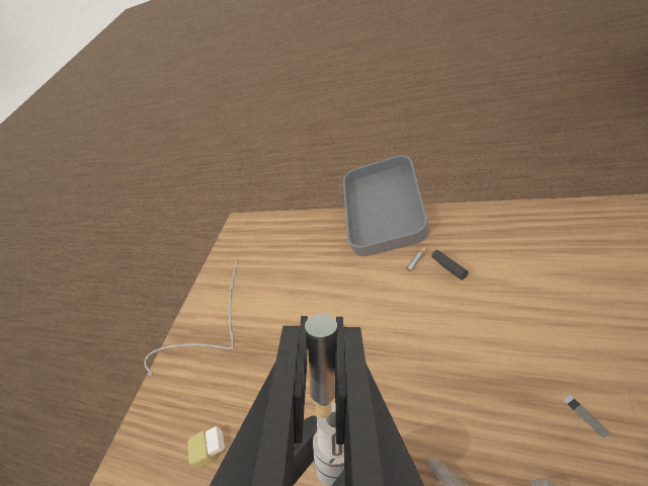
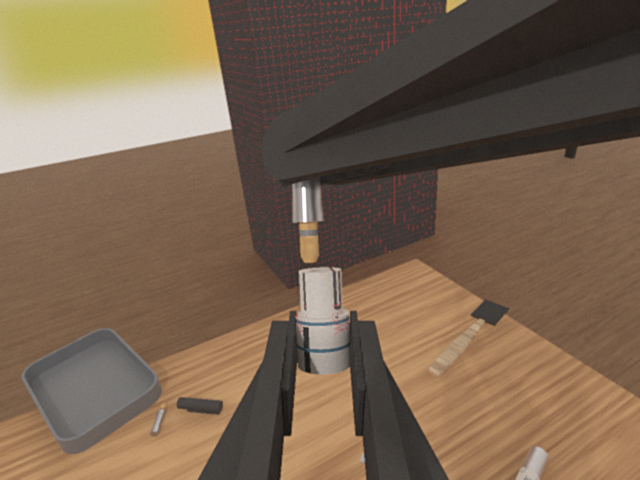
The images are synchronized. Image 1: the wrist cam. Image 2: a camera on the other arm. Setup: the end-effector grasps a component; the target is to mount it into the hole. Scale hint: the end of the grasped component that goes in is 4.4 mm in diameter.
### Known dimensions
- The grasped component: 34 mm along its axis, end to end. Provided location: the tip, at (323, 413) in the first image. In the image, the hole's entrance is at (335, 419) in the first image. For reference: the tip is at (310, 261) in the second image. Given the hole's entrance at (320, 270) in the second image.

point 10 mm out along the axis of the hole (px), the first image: (335, 396)
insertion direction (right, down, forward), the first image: [0.02, 0.84, 0.54]
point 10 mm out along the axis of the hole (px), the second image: (318, 230)
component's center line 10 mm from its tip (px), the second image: (308, 221)
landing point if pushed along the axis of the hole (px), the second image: (310, 271)
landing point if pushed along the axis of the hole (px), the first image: (324, 418)

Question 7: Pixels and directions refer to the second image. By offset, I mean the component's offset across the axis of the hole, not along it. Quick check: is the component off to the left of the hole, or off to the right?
It's off to the left.

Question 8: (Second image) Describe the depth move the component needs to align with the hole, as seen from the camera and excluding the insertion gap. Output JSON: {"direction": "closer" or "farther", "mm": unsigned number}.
{"direction": "farther", "mm": 2.2}

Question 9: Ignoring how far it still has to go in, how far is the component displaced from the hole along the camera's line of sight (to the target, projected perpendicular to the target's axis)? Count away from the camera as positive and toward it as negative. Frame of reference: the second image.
-2.2 mm
